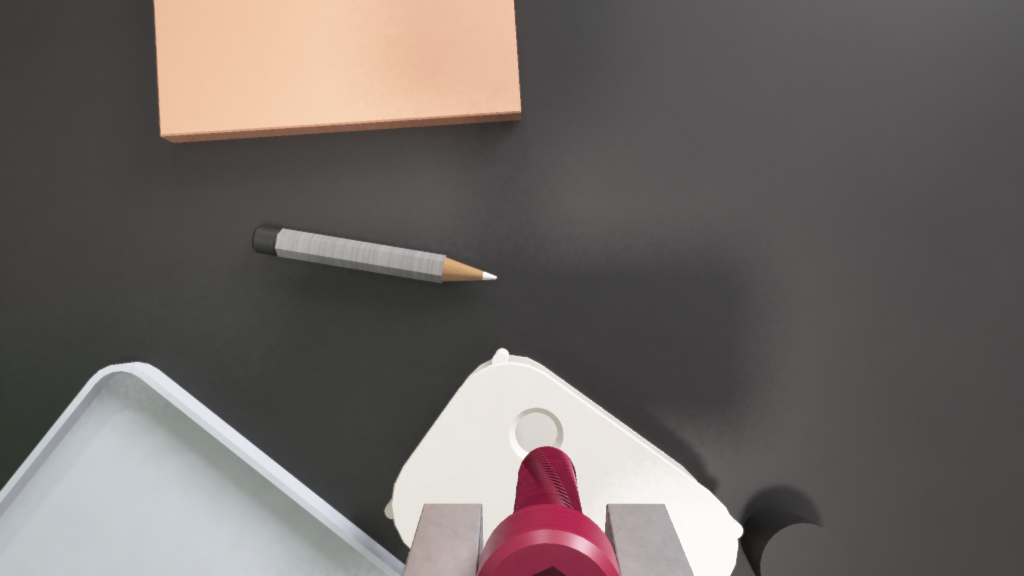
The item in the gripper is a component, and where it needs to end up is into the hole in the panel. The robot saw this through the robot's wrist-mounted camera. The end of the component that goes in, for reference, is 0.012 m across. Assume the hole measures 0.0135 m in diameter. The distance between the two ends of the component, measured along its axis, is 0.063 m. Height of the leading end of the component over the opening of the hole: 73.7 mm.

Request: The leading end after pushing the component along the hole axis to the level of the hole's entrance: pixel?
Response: [536, 420]

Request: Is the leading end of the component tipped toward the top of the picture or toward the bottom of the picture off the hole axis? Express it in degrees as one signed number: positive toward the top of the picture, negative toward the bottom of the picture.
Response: 2

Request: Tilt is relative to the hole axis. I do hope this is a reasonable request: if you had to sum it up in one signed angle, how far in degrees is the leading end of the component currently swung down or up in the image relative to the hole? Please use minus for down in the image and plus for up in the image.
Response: +2°

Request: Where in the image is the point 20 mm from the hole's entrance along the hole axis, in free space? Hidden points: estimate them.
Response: [538, 447]

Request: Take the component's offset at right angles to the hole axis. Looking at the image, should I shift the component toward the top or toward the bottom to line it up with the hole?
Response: Shift it toward the bottom of the image.

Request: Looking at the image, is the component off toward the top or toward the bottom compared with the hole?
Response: It's off toward the top of the image.

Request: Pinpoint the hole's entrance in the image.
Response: [536, 435]

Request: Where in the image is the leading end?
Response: [547, 473]

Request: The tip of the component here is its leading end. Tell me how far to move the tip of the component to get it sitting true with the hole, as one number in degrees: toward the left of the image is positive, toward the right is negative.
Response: 2°

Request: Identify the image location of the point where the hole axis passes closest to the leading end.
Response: [546, 496]
